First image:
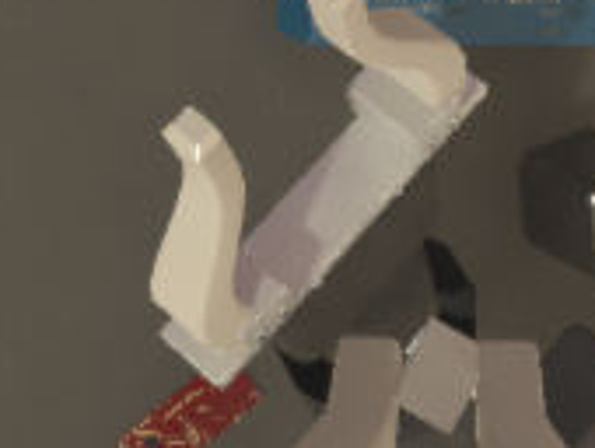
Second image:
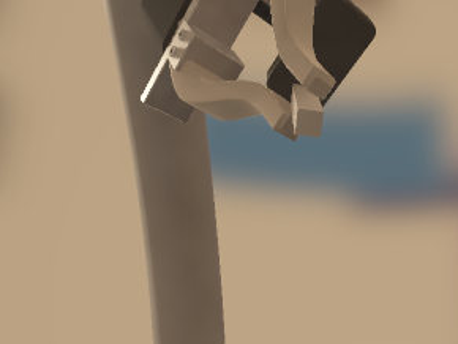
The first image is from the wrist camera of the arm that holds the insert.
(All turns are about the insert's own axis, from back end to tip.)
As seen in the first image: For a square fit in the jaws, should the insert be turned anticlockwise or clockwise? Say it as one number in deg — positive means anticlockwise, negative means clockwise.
28
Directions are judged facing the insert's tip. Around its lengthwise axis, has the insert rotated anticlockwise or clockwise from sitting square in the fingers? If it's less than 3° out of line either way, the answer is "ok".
Anticlockwise
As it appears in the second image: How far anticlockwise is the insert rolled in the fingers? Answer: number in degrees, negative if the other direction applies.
28
